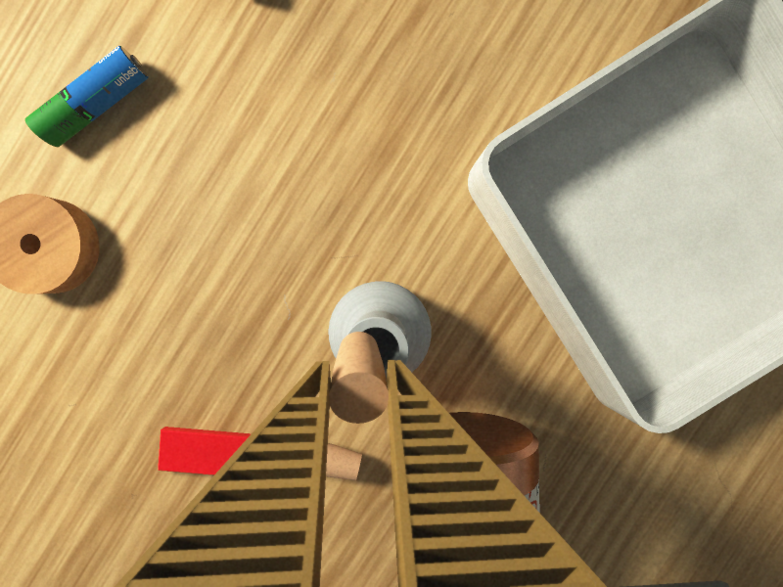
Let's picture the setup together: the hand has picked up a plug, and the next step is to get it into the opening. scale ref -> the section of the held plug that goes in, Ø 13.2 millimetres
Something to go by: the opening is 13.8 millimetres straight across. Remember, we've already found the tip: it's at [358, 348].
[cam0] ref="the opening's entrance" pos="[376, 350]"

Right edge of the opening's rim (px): [399, 350]
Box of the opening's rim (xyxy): [352, 327, 399, 373]
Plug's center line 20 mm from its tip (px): [358, 387]
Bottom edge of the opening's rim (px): [376, 373]
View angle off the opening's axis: 10°
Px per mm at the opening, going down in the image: 3.4
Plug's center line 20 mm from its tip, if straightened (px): [352, 362]
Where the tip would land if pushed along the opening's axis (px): [359, 347]
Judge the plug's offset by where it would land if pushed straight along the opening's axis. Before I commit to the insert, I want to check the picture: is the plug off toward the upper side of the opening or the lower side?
It's off toward the upper side in the picture.
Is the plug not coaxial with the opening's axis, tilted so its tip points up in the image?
Yes
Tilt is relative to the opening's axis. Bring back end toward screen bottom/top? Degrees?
Toward screen top, 18°
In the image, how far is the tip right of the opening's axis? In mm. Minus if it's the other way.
-5
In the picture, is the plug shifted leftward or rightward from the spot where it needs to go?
It's shifted leftward.
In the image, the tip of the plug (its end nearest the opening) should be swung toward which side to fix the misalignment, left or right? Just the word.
right
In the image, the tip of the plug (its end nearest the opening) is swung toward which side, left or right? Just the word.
left
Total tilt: 19°
